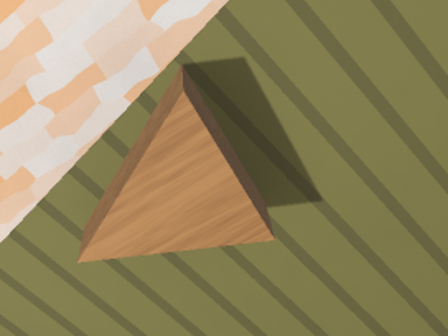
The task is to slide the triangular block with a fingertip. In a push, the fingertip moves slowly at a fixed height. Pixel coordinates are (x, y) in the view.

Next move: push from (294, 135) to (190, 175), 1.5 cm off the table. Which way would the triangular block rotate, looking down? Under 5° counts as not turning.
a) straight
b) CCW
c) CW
a
